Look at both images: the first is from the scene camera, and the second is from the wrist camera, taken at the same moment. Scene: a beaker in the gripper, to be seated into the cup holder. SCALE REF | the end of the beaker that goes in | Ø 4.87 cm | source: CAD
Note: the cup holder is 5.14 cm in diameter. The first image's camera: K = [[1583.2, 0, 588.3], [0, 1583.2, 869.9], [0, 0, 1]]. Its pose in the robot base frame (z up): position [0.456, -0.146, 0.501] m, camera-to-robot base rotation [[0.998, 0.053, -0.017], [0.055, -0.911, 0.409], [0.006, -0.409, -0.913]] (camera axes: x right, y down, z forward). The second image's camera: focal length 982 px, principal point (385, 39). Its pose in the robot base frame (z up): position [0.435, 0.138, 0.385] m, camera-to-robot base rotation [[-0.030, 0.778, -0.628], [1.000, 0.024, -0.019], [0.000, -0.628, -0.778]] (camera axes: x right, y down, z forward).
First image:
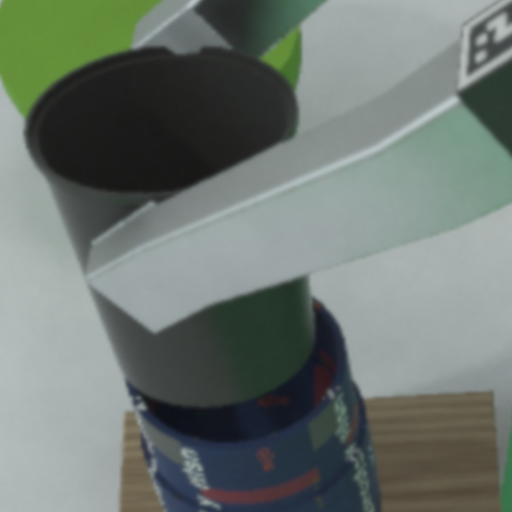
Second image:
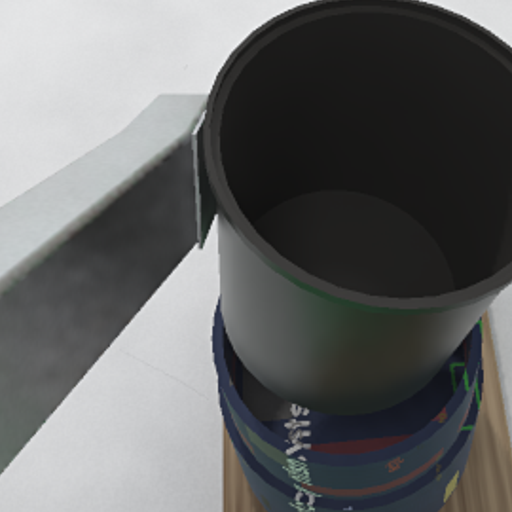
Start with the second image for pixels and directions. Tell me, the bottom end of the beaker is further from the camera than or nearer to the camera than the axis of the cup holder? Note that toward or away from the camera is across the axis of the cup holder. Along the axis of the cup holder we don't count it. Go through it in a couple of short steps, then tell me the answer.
The second image: lower end at (342, 293), cup holder at (347, 324)
The first image: lower end at (215, 340), cup holder at (235, 360)
Let g be the gap along the axis, d the offset away from the second image's camera, and s the offset to the right in the second image
s ≈ -0.6 mm
In the second image it looks 6.2 mm out along the axis: 0.39 g + 0.92 d = 6.2
In the first image it looks 5.6 mm out along the axis: 0.69 g + 0.16 d + 0.71 s = 5.6
Solving: g = 8.0 mm, d = 3.4 mm
Answer: Further
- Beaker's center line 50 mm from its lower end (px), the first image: (169, 150)
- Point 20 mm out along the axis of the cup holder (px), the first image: (219, 302)
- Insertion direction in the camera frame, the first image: [-0.01, 0.41, 0.91]
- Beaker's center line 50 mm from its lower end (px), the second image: (384, 160)
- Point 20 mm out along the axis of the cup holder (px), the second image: (344, 282)
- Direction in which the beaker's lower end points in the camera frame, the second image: [-0.17, 0.63, 0.76]
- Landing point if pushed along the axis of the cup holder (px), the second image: (343, 309)
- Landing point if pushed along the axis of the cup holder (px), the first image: (222, 363)
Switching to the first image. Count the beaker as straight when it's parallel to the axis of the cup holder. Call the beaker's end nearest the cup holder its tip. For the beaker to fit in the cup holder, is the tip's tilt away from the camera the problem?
No
